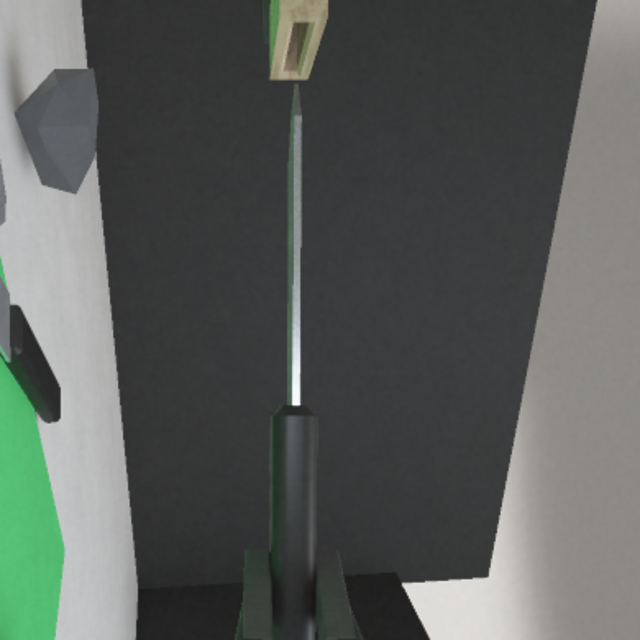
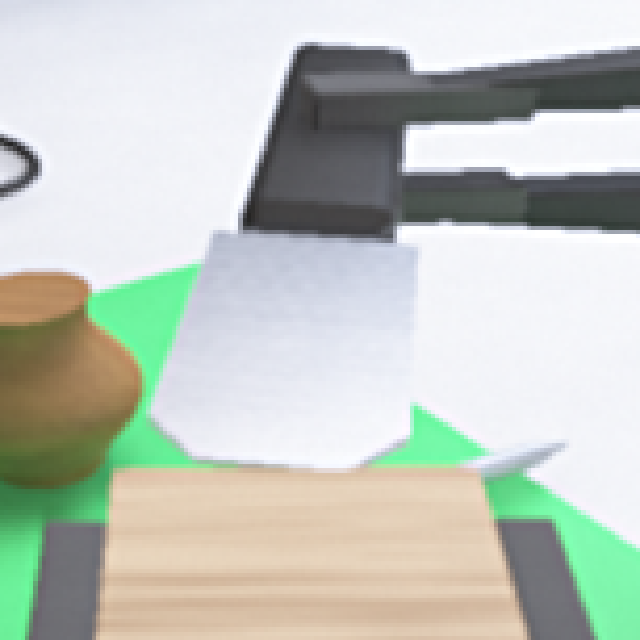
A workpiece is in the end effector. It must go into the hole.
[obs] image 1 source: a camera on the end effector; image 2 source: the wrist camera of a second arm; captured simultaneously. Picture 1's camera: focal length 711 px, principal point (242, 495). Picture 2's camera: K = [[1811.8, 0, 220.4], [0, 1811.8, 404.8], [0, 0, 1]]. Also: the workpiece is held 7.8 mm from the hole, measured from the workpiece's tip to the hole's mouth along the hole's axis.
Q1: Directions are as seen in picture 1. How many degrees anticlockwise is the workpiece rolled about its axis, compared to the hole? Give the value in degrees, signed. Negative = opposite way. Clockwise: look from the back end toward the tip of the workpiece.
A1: 2
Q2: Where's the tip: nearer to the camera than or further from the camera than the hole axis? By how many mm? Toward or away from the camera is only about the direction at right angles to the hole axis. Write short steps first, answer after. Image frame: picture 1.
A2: Picture 1: tip at (294, 100), hole at (295, 52)
Picture 2: tip at (269, 466), hole at (294, 508)
Let g be the gap along the axis, d the offset away from picture 1's camera, and s the offset to the right in picture 1
s ≈ 0.0 mm
In picture 1 it looks 8.1 mm out along the axis: 0.95 g + 0.31 d = 8.1
In picture 2 it looks -2.0 mm across the axis (right is positive): -0.98 d + 0.17 s = -2.0
Solving: g = 7.9 mm, d = 2.0 mm
So: Further, 2.0 mm
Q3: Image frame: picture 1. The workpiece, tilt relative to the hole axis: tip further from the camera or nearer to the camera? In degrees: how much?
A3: Further, 7°
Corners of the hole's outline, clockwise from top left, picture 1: (294, 23), (310, 23), (296, 75), (283, 75)
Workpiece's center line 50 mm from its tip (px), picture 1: (293, 355)
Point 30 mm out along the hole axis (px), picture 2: (282, 370)
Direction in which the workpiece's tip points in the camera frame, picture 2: [-0.12, 0.43, -0.89]
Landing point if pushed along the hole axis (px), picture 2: (272, 507)
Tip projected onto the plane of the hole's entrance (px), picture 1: (295, 56)
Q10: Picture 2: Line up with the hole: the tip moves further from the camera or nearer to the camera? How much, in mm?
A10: Further, 0.3 mm
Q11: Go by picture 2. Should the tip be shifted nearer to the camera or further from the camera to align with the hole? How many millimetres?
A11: Further, 0.3 mm
